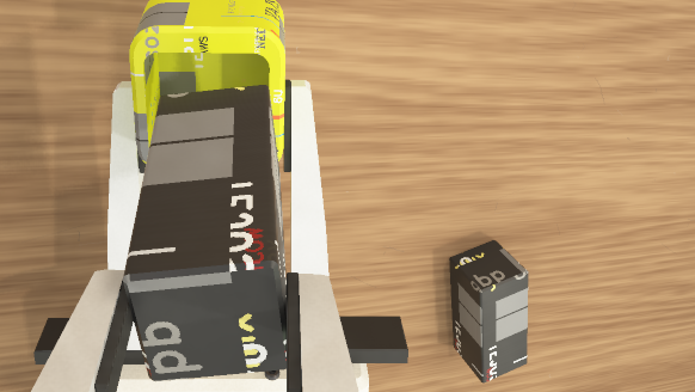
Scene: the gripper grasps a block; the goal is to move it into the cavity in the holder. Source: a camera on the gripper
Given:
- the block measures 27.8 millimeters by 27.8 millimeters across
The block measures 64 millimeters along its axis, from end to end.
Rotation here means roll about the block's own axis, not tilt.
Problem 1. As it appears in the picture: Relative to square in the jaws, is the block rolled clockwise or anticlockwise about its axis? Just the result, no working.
Anticlockwise
